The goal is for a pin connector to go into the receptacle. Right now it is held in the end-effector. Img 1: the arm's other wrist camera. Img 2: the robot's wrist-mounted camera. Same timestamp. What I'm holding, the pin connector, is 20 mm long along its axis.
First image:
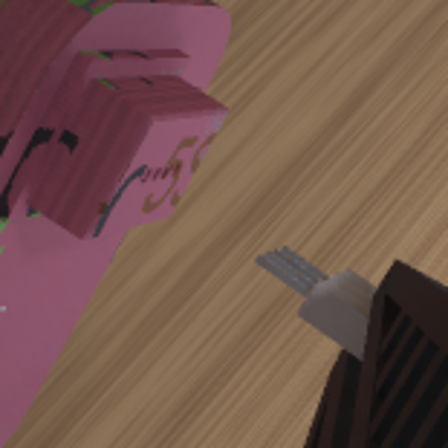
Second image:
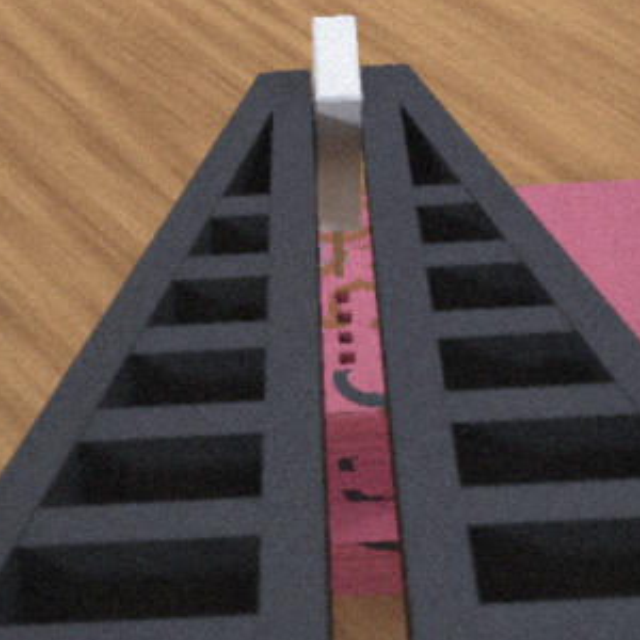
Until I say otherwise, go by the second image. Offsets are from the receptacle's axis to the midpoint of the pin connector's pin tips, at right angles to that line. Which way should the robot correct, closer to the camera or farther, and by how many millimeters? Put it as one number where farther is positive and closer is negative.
+4 mm

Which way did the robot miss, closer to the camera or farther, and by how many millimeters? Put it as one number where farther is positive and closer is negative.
-4 mm

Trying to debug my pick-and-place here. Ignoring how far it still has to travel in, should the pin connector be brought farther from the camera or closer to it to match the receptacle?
Farther

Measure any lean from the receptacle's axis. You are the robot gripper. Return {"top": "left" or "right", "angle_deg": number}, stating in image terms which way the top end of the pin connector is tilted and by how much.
{"top": "right", "angle_deg": 2}

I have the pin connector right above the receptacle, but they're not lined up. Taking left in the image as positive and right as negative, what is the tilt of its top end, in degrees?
-2°
